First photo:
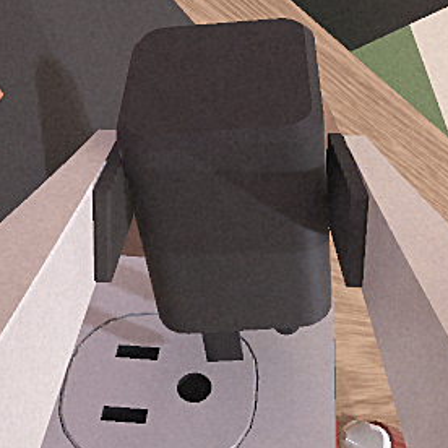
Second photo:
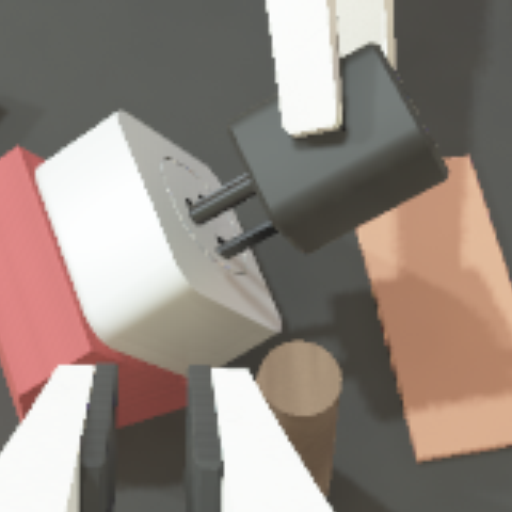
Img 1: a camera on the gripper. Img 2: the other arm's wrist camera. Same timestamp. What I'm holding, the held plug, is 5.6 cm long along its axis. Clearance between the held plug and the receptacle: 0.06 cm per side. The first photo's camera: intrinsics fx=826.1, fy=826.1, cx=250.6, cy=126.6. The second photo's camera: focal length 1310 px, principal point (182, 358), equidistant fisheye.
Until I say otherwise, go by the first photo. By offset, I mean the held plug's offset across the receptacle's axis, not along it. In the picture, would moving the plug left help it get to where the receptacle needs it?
Yes
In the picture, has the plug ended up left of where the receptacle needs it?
No
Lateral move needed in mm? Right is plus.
-17 mm
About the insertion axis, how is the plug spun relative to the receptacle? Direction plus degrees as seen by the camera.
CCW 4°
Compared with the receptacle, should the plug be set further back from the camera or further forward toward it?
Further forward
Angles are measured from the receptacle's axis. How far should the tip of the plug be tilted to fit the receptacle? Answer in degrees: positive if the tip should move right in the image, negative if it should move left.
-7°
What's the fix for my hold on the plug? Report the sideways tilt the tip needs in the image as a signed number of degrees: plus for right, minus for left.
-7°
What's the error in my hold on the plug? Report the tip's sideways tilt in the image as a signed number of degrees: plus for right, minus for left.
7°
